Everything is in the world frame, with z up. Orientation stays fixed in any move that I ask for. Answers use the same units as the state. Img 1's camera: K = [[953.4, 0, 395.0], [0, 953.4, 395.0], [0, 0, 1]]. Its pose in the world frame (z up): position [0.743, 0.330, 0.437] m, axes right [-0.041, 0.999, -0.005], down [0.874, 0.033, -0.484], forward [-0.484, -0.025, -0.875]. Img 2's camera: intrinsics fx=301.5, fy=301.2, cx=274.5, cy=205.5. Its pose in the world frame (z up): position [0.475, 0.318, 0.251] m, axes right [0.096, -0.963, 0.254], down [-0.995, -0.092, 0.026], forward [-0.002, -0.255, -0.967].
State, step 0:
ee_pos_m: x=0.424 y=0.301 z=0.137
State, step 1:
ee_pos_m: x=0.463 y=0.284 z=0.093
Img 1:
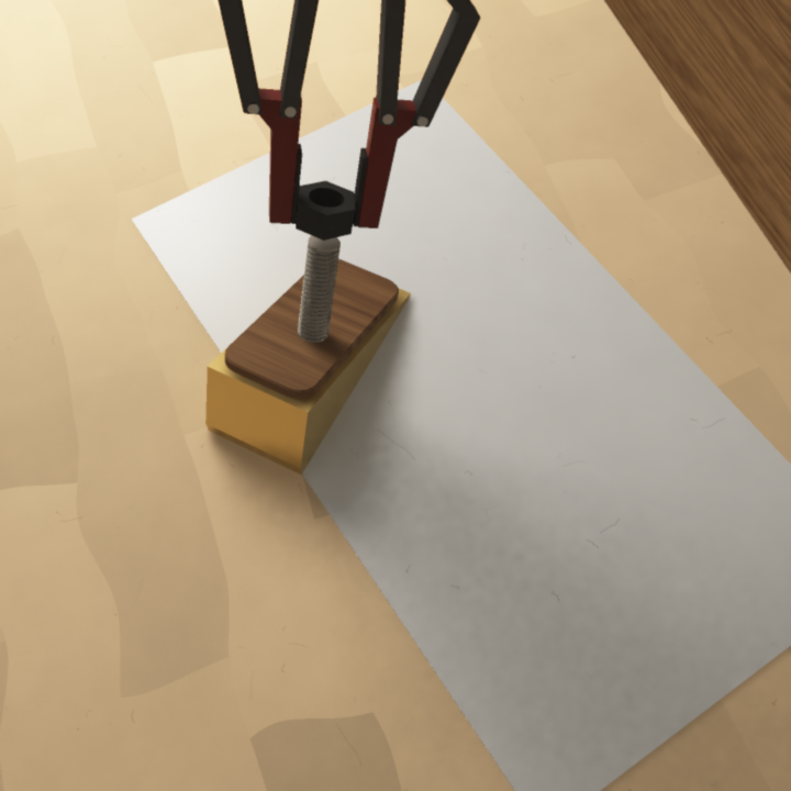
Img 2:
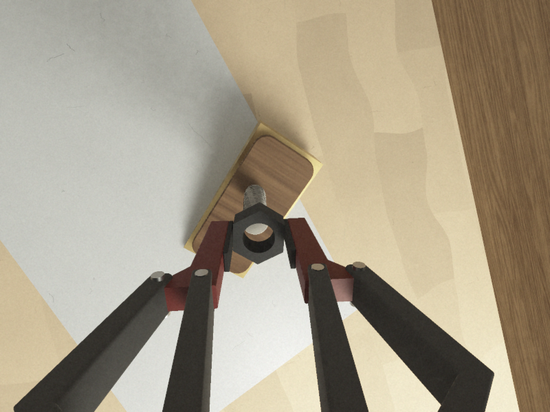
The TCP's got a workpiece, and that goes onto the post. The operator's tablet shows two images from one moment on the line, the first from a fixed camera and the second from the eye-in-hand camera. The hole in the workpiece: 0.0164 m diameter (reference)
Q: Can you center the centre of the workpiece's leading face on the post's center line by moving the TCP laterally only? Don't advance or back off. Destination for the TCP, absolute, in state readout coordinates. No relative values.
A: x=0.461 y=0.286 z=0.092
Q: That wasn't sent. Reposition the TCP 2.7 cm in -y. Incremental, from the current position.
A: x=0.000 y=-0.027 z=0.000
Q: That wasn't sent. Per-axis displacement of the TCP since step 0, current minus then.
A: x=0.039 y=-0.017 z=-0.044
